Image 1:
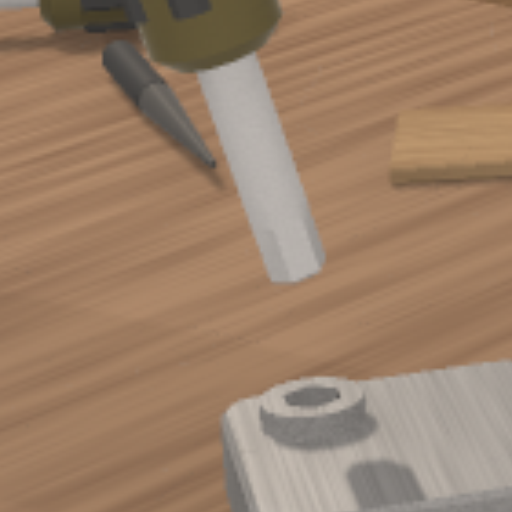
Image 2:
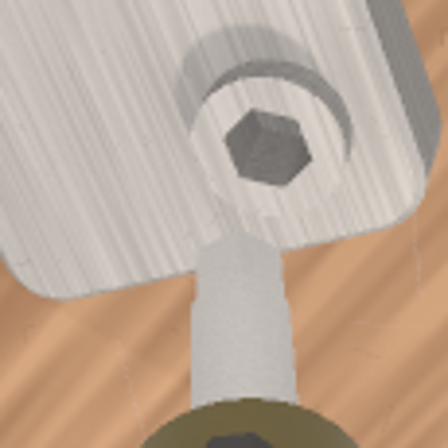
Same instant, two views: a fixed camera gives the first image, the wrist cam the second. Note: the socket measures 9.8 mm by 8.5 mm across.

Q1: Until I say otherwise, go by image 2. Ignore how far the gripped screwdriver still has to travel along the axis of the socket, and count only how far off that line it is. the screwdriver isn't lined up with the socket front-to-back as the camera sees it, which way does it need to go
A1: forward, toward the camera

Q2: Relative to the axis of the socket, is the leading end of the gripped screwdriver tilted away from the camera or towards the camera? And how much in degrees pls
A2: away, 8°

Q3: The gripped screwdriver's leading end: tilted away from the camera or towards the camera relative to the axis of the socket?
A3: away

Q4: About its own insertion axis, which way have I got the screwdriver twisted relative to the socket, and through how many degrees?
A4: Clockwise, through 22 degrees.

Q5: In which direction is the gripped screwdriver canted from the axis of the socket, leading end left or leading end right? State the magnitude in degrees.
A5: left, 11°

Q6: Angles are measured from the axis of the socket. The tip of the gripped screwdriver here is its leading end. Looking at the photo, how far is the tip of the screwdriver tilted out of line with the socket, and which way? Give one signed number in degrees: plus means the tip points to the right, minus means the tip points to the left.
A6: -11°
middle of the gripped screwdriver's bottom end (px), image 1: (300, 273)
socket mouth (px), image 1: (312, 396)
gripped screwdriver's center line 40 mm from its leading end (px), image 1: (220, 46)
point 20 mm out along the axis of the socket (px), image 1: (303, 278)
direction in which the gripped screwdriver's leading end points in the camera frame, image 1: [0.26, 0.93, 0.27]
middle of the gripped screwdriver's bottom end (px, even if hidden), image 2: (238, 268)
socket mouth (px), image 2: (267, 148)
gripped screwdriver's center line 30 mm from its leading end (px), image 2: (245, 430)
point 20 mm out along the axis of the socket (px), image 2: (226, 245)
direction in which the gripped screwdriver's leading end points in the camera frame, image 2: [0.00, -0.59, 0.81]
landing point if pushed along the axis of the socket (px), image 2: (278, 170)
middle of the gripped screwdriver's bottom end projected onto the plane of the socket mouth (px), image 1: (308, 390)

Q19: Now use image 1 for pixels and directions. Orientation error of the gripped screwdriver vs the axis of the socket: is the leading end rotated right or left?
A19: right

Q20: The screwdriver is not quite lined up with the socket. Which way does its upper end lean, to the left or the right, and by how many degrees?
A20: To the left, 14°

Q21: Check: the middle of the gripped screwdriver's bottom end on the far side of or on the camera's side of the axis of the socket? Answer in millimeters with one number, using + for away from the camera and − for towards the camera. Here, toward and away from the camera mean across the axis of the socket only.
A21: 2.7

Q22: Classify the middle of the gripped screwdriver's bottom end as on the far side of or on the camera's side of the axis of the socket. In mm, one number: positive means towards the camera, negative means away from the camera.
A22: -2.7
